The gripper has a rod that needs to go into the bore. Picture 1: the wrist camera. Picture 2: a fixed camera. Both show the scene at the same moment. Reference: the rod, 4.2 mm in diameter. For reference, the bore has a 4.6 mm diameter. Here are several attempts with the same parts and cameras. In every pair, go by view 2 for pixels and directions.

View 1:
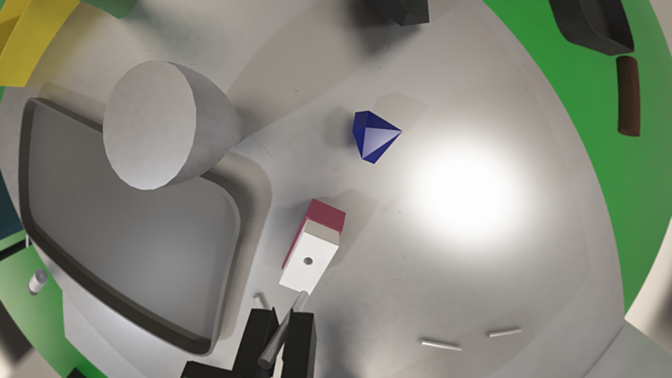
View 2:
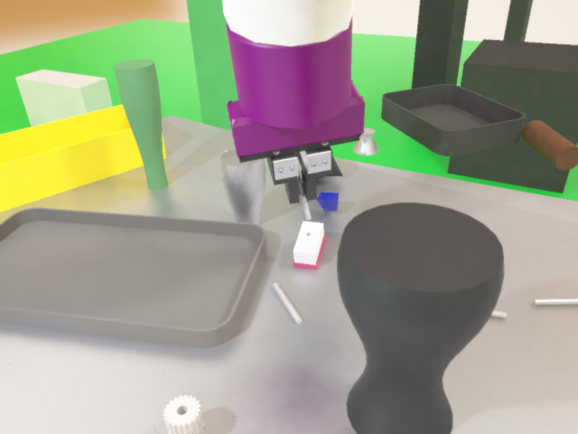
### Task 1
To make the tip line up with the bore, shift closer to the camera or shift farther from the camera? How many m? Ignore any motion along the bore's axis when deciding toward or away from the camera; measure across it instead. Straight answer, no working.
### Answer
0.0030 m farther

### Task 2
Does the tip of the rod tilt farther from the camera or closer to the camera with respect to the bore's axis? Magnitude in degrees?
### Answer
15 degrees closer

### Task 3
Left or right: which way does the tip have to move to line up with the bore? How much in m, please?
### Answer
0.0008 m left

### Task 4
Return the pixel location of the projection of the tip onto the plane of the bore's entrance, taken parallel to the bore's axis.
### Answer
(310, 236)

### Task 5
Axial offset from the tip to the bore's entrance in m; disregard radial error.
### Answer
0.0198 m

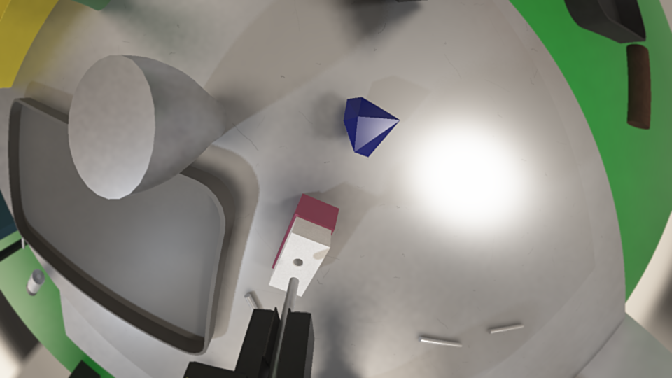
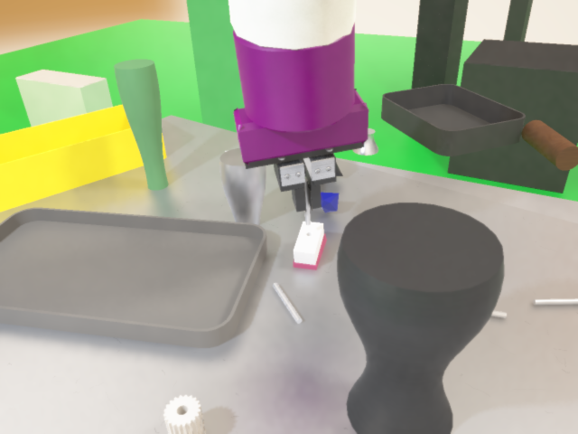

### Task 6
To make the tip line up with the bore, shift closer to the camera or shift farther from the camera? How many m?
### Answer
0.0000 m

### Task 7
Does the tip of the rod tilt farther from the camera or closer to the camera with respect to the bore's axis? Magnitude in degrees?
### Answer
0 degrees

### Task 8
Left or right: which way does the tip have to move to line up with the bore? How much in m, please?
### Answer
0.0000 m

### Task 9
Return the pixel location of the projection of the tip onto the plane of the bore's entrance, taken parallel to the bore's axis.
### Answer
(308, 234)

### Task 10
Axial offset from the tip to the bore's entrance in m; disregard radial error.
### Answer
0.0114 m

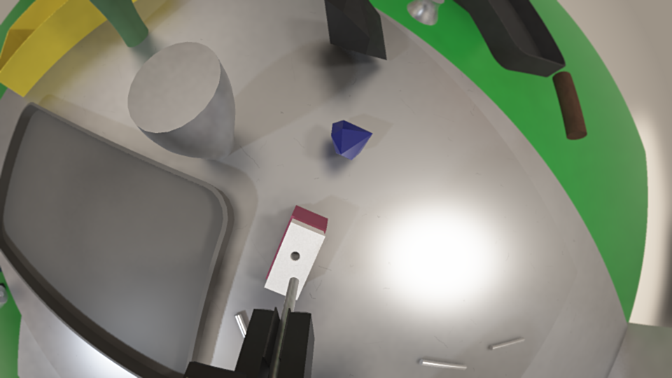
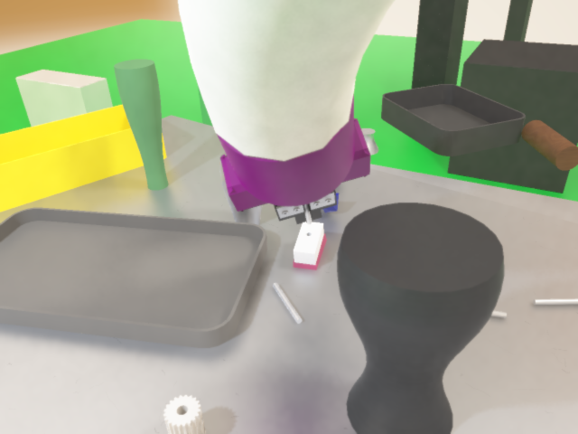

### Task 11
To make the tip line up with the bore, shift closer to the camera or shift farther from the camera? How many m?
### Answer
0.0054 m farther

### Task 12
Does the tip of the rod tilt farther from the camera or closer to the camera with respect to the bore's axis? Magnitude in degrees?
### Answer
24 degrees farther

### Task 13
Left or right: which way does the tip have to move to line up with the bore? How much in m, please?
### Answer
0.0010 m left

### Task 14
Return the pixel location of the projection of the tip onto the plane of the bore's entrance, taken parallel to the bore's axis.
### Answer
(310, 238)

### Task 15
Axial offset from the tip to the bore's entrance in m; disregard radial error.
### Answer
0.0178 m

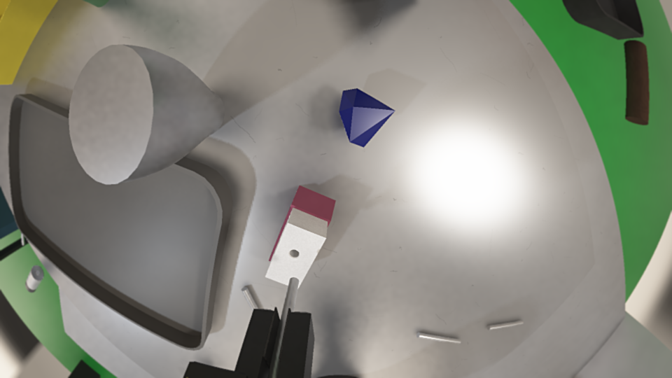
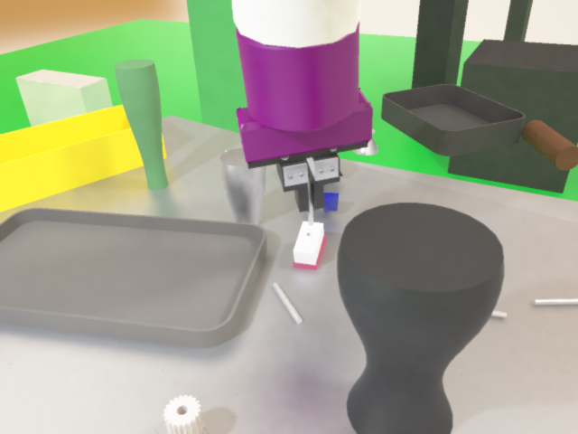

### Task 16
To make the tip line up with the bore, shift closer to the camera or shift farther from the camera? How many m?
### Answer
0.0031 m farther

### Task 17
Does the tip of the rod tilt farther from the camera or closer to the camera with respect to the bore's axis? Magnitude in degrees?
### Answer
0 degrees

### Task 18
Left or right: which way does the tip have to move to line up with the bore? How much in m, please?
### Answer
0.0023 m left

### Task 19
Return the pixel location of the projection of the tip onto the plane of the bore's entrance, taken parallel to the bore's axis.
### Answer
(311, 236)

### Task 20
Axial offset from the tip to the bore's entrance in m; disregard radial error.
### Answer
0.0135 m

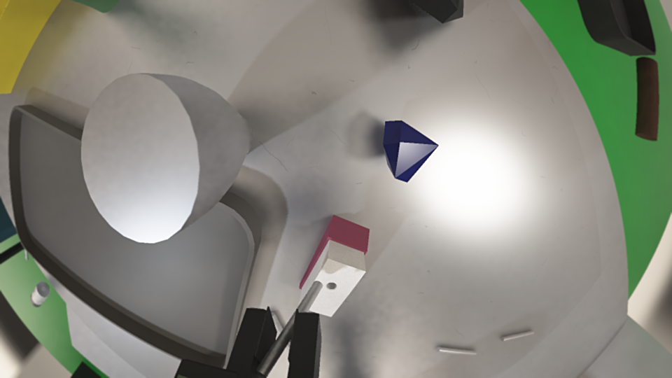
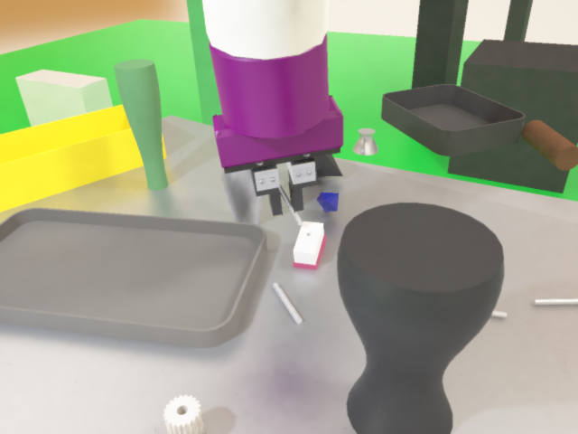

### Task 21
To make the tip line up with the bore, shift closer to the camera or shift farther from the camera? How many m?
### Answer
0.0067 m closer

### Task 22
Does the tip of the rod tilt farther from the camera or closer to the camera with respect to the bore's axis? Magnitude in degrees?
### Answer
2 degrees farther

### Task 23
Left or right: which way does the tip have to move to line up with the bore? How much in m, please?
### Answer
0.0062 m right

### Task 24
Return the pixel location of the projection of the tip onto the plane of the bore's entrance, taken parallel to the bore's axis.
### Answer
(301, 229)

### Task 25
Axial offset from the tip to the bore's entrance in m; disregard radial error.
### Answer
0.0062 m
